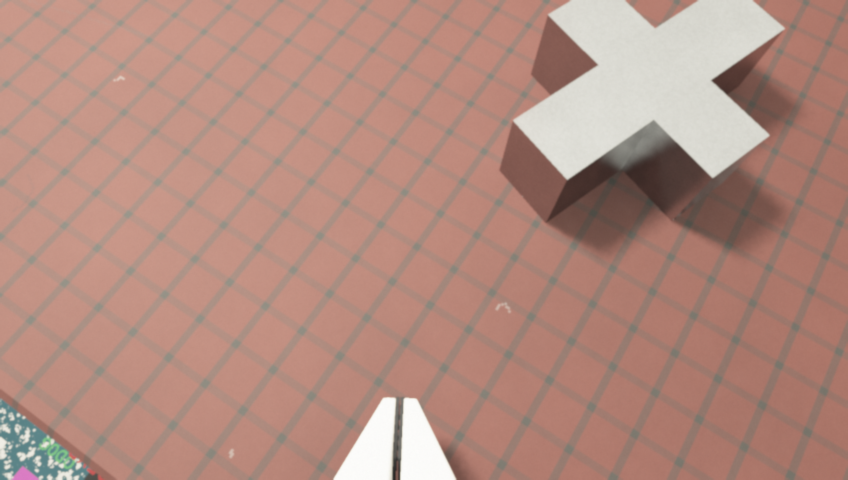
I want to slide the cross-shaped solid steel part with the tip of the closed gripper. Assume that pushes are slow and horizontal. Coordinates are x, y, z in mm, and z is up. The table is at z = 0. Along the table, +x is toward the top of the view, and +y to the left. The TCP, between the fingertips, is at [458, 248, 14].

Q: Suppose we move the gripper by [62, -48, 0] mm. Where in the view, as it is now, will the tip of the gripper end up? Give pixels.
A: [591, 157]

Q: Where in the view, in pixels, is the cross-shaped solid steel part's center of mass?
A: [637, 101]

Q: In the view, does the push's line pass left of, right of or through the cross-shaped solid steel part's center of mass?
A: Through it

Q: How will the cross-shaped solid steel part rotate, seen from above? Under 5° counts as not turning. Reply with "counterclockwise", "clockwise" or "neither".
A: neither

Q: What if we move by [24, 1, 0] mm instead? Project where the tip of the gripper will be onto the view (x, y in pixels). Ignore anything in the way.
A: [396, 300]
